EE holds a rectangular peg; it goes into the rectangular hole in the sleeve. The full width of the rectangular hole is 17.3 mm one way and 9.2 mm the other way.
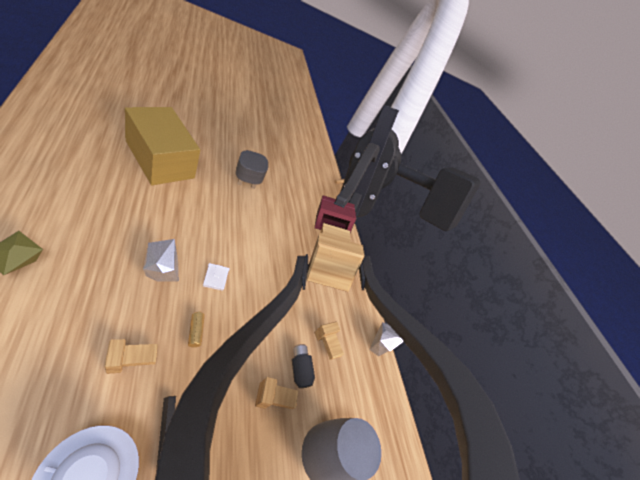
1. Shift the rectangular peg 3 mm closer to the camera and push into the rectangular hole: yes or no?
Yes. It's already straight, so go ahead.
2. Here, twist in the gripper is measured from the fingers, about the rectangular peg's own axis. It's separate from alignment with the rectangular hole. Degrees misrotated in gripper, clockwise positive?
+18°
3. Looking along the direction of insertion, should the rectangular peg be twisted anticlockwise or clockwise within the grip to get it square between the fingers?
anticlockwise
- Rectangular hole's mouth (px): [334, 223]
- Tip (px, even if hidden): [334, 232]
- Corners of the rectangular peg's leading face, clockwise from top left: [324, 224], [348, 231], [344, 241], [320, 234]
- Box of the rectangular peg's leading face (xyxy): [320, 224, 348, 241]
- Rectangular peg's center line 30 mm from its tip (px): [333, 259]
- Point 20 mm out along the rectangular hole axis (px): [334, 239]
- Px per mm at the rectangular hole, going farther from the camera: 1.4
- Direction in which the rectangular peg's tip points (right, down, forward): [0.06, -0.46, 0.89]
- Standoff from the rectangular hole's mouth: 6 mm
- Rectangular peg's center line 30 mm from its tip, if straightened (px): [333, 259]
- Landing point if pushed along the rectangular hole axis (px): [334, 227]
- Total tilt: 0°
